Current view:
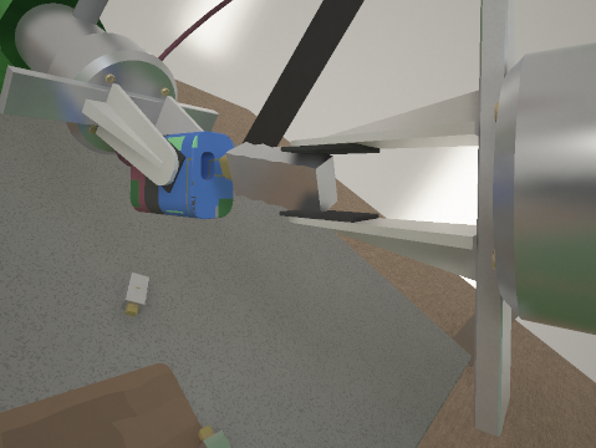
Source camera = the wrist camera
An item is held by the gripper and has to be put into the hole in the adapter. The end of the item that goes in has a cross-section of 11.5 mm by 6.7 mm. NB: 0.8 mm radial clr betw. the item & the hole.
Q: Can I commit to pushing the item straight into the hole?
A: Not yet. Swing the item's back end 8 degrees up in the image, pivoting on its tip. Turn it 26 degrees clockwise, as seen from its back end. Shift the item 2.1 mm towards the camera. Then slide it straight in.
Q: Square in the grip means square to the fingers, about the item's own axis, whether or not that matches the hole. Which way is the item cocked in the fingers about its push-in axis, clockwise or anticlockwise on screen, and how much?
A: anticlockwise, 26°
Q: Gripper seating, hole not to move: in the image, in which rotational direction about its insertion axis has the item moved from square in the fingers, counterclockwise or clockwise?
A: Counterclockwise
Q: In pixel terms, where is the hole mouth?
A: (207, 165)
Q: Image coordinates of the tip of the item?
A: (225, 165)
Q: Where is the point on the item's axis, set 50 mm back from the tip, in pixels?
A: (319, 184)
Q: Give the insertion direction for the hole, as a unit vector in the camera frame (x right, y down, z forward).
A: [-0.82, -0.01, 0.58]
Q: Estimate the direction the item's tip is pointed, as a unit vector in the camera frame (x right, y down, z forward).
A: [-0.79, -0.16, 0.59]
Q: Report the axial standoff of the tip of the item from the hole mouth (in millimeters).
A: 9.3 mm
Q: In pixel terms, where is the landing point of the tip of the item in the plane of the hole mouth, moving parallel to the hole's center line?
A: (211, 165)
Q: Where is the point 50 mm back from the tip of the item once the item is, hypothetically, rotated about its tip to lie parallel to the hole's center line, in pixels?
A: (322, 164)
